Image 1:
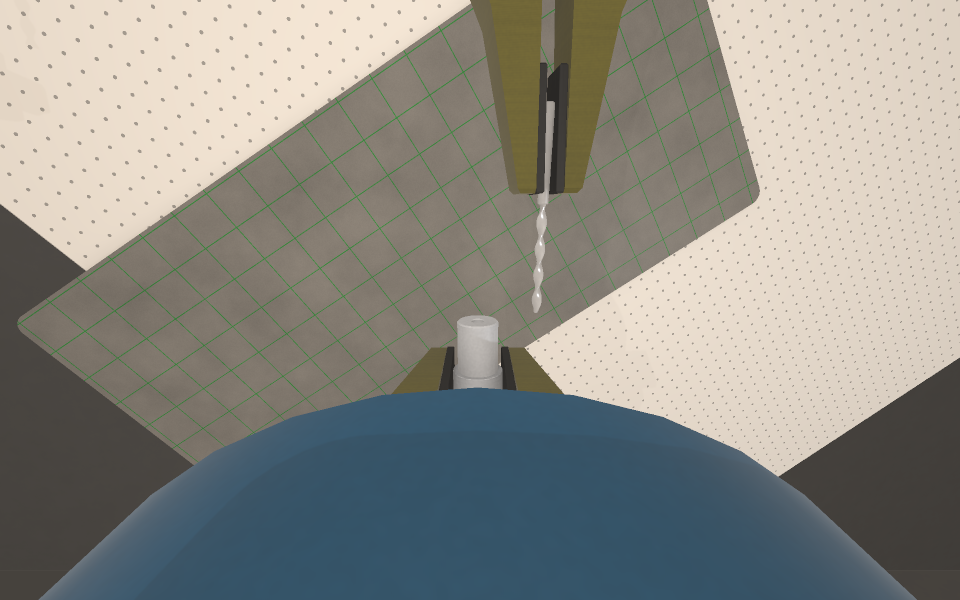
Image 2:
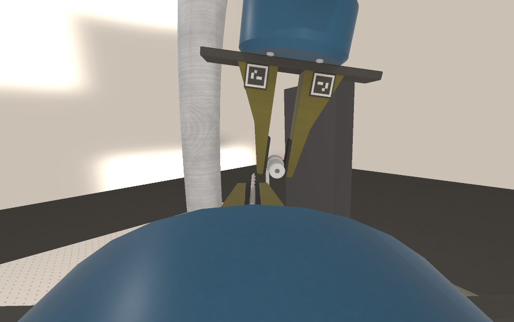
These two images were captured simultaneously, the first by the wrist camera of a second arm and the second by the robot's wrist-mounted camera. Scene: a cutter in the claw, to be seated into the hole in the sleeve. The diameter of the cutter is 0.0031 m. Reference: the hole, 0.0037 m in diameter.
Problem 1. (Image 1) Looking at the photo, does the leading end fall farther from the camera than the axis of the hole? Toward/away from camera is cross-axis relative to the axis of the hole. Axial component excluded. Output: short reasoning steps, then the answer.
Image 1: leading end at [535, 311], hole at [477, 320]
Image 2: leading end at [253, 174], hole at [277, 171]
Let g be the gap along the axis, d the offset away from image 1's camera, and s the offset to the right in image 1
s ≈ 17.5 mm
In image 1 it looks 2.8 mm out along the axis: 0.96 g + 0.29 d - 0.02 s = 2.8
In image 2 it looks -3.4 mm out along the axis: 0.32 g + 0.81 d - 0.5 s = -3.4
Solving: g = 1.5 mm, d = 6.0 mm
So: yes

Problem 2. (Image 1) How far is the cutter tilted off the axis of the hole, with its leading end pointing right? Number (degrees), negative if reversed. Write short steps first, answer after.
Leading end at [535, 311]
50 mm back along its center line: [547, 135]
If it were straight, that would be at [542, 136]
The difference has a component of 4.5 px right
At about 3.7 px/mm, that's 4.5 / 3.7 = 1.2 mm
Its tail end leans asin(1.2 / 50) = 1° that way, so its leading end points left
So: -1

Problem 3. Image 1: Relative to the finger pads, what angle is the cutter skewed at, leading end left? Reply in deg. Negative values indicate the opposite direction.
1

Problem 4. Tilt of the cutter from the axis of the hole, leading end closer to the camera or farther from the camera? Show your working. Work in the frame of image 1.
Leading end at [535, 311]
50 mm back along its center line: [547, 135]
If it were straight, that would be at [542, 136]
The difference has a component of 1.4 px closer to the camera
At about 0.65 px/mm, that's 1.4 / 0.65 = 2.2 mm
Its tail end leans asin(2.2 / 50) = 3° that way, so its leading end points farther from the camera
So: farther

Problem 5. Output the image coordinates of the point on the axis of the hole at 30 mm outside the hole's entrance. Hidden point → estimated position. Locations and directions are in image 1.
[477, 217]

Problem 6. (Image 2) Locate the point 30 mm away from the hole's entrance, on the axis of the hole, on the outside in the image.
[282, 185]

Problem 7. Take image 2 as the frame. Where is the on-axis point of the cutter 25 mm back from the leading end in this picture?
[253, 185]

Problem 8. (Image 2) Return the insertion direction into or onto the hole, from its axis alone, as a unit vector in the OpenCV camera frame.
[-0.01, -0.27, 0.96]

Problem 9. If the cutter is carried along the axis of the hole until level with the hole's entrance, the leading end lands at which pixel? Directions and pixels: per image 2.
[253, 174]

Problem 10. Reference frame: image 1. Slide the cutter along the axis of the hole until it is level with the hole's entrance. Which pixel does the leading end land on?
[535, 316]
